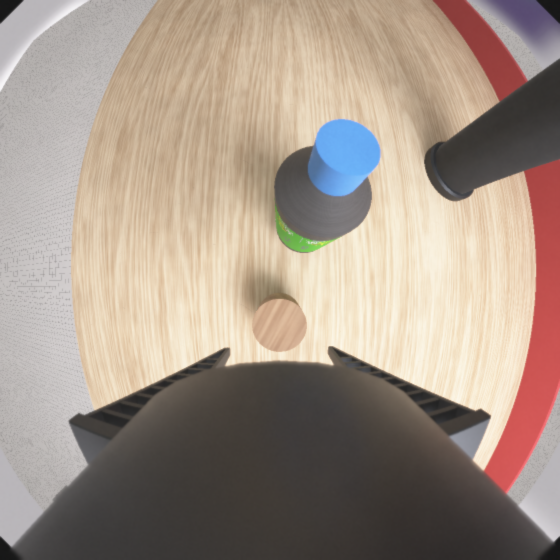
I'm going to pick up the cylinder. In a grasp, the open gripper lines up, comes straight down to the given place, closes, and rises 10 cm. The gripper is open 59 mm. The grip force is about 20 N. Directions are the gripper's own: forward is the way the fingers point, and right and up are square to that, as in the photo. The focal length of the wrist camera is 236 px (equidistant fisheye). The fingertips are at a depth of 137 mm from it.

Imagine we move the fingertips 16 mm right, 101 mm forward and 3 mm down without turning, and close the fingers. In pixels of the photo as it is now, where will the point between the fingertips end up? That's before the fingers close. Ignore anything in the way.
(294, 320)

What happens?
A finger hits the cylinder on the way in.

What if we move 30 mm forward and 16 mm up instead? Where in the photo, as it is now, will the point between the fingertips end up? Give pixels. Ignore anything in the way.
(278, 315)

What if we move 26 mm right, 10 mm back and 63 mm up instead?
(326, 243)
